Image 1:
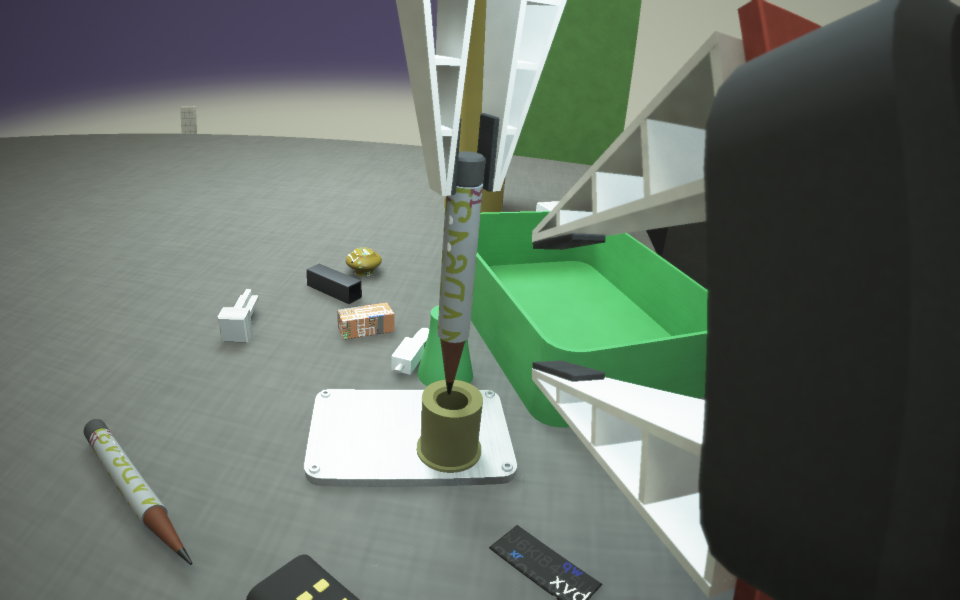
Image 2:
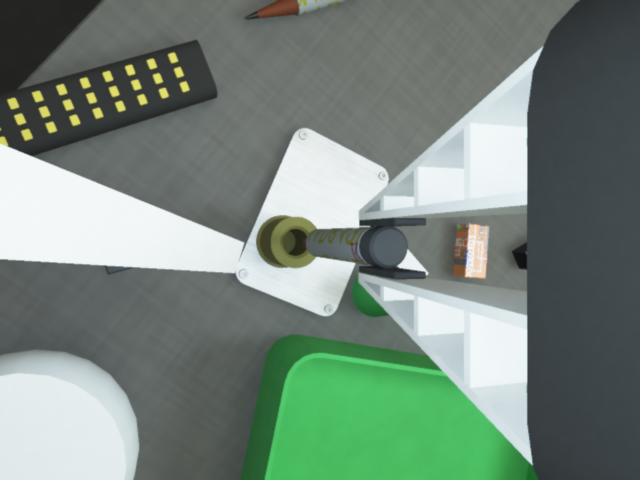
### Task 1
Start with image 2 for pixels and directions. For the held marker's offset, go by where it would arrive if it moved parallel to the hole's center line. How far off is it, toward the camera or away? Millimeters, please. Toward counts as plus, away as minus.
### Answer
-3.1 mm
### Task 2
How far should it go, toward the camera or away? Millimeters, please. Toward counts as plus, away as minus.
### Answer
+3.1 mm
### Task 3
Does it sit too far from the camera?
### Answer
Yes.
